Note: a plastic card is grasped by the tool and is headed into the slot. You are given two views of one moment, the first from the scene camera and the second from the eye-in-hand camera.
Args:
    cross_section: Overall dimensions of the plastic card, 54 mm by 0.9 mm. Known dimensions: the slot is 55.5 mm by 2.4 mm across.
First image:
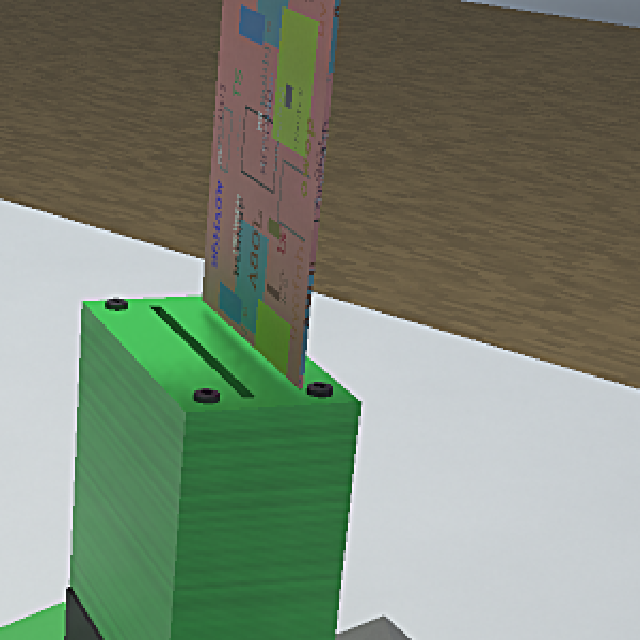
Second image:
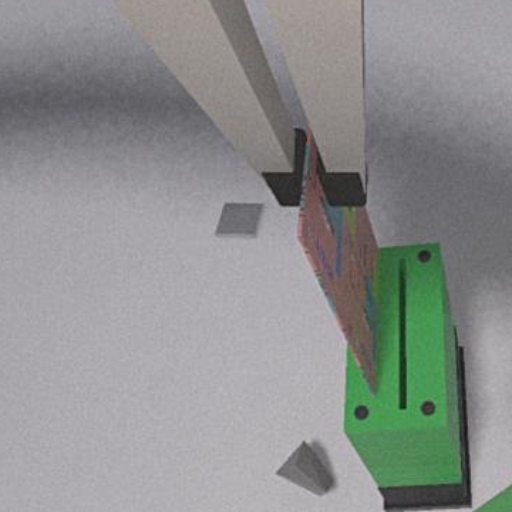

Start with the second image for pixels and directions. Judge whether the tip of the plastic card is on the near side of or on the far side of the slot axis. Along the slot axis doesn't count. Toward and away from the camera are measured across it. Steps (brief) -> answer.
The second image: tip at [376, 320], slot at [402, 329]
The first image: tip at [248, 342], slot at [198, 348]
Let g be the gap along the axis, d the offset away from the second image's camera, and s the offset to the right in the second image
s ≈ -7.1 mm
In the second image it looks 5.5 mm out along the axis: 0.49 g + 0.87 d + 0.03 s = 5.5
In the first image it looks 1.7 mm out along the axis: 0.95 g - 0.24 d - 0.18 s = 1.7
Solving: g = 1.8 mm, d = 5.5 mm
=> far side

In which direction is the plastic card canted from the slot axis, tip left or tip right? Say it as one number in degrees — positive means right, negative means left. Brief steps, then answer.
Tip at [376, 320]
50 mm back along its center line: [343, 230]
If it were straight, that would be at [343, 230]
The difference has a component of 0.0 px left
At about 3.77 px/mm, that's 0.0 / 3.77 = 0.0 mm
Its tail end leans asin(0.0 / 50) = 0° that way
=> 0

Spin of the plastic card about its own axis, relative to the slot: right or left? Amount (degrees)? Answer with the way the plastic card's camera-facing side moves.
left, 1°
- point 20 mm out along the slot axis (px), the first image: [206, 242]
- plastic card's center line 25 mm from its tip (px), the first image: [260, 206]
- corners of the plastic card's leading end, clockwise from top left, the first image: [203, 302], [208, 302], [300, 386], [295, 386]
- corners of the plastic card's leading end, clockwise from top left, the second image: [376, 254], [379, 254], [375, 392], [372, 393]
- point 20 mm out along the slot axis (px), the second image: [393, 298]
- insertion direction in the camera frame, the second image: [0.11, 0.50, 0.86]
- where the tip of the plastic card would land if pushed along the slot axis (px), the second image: [377, 322]
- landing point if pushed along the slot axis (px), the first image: [248, 351]
